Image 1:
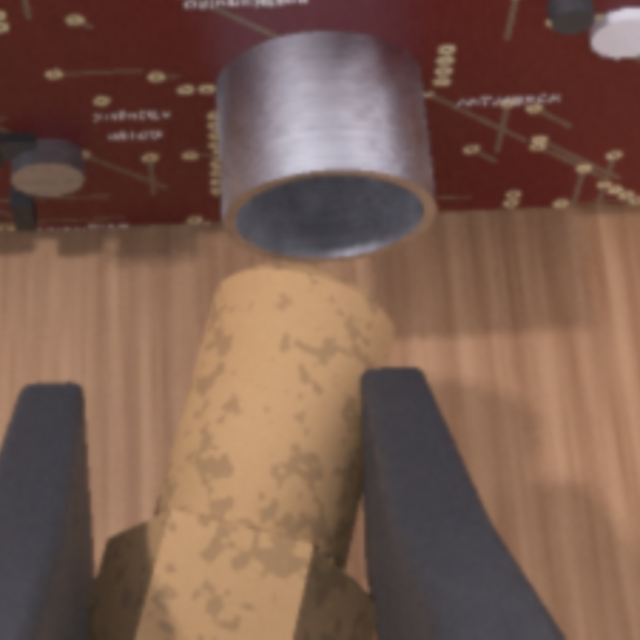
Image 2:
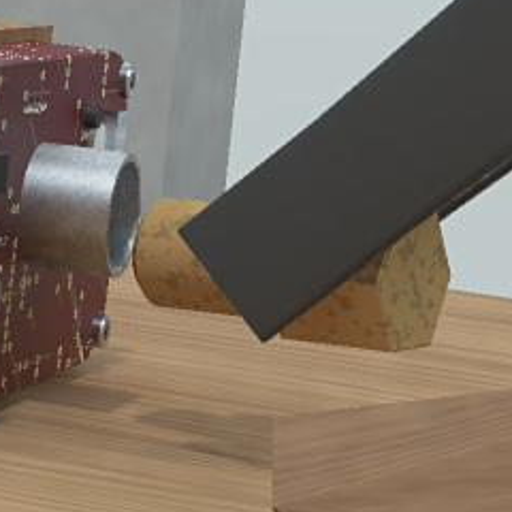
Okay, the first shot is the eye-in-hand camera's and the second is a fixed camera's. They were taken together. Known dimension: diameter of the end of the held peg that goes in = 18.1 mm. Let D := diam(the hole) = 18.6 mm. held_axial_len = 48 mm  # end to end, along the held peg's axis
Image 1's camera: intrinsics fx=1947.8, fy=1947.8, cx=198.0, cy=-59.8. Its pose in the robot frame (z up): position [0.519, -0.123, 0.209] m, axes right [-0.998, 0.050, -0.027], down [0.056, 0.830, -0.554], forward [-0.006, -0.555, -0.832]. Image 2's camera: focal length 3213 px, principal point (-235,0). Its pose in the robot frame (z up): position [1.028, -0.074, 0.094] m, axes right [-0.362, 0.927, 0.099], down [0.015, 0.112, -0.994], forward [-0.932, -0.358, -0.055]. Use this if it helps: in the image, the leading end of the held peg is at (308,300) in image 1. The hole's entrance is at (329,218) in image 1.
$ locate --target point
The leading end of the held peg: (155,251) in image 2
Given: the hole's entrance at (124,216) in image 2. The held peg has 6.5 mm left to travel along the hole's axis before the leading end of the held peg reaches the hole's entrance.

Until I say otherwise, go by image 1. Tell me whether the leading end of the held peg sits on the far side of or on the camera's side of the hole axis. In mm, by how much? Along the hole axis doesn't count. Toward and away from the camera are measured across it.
far side, 5 mm
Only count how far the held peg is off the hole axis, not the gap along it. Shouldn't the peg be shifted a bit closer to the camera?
Yes
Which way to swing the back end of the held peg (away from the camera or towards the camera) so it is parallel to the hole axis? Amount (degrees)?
away, 5°
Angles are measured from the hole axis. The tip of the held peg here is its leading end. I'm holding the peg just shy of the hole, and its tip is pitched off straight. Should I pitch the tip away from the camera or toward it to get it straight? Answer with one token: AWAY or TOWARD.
TOWARD
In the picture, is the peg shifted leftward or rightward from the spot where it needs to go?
It's shifted leftward.
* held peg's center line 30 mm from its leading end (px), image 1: (236,594)
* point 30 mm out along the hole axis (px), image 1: (354,521)
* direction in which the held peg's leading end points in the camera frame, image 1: [0.25, -0.77, 0.58]
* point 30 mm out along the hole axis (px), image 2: (301,241)
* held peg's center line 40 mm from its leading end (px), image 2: (372,275)
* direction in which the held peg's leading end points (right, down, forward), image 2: [-0.78, -0.05, 0.62]
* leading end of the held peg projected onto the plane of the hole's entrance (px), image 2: (117,245)
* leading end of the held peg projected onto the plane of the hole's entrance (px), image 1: (304,239)
